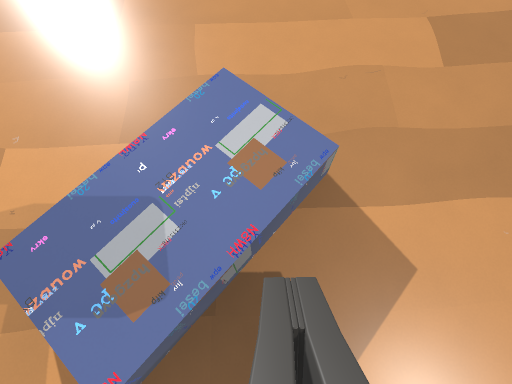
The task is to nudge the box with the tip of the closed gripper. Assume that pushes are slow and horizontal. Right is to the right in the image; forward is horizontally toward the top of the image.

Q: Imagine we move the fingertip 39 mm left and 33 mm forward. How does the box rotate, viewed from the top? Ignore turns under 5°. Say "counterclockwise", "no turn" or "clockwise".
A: no turn

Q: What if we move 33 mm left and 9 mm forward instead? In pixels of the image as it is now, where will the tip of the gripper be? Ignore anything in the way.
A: (194, 277)
